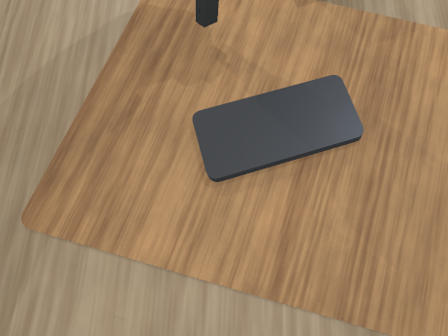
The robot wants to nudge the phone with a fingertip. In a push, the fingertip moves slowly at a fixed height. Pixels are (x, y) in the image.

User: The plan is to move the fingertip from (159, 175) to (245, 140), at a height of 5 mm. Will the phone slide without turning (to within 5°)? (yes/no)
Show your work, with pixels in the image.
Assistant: In the image, it goes mostly right.
The center of mass is at (278, 126).
The push's line passes through the center of mass.
Pushing right, through the center of mass, slides it with almost no turn.
Answer: yes
